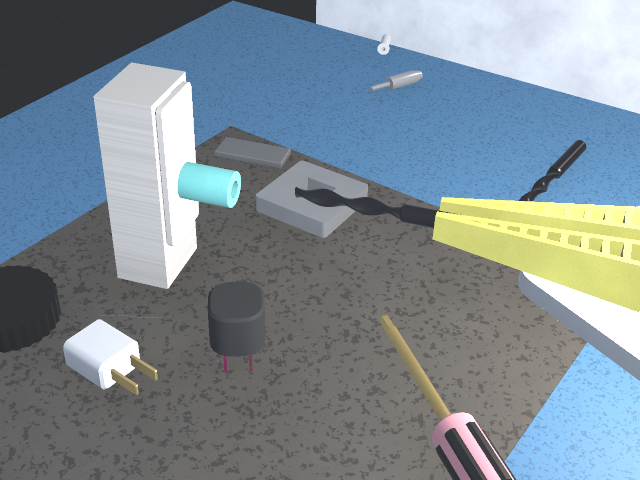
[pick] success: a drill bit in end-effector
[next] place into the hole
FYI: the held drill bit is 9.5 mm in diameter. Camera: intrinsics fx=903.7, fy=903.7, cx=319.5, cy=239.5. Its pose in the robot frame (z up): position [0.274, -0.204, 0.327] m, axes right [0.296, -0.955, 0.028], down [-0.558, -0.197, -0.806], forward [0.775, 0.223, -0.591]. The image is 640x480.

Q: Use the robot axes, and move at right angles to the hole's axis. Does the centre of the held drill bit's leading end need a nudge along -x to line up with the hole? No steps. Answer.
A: yes
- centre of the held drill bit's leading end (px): [296, 192]

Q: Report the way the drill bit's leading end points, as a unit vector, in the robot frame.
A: [0.00, 1.00, 0.00]
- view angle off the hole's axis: 71°
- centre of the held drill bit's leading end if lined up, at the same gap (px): [294, 201]
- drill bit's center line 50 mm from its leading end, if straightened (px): [388, 210]
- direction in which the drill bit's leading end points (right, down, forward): [-0.96, -0.20, 0.22]

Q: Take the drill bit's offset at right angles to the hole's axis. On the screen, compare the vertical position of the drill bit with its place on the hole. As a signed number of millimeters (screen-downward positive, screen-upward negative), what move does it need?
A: +5.1 mm

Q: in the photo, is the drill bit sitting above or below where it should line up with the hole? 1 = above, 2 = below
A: 1

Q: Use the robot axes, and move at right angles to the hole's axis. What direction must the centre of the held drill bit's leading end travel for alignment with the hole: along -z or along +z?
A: -z
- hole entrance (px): [234, 189]
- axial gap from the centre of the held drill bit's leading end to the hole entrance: 33.9 mm
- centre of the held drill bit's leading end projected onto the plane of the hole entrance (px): [236, 180]

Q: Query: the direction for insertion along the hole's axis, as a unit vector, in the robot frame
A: [0.00, 1.00, 0.00]
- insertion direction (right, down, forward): [-0.95, -0.20, 0.22]
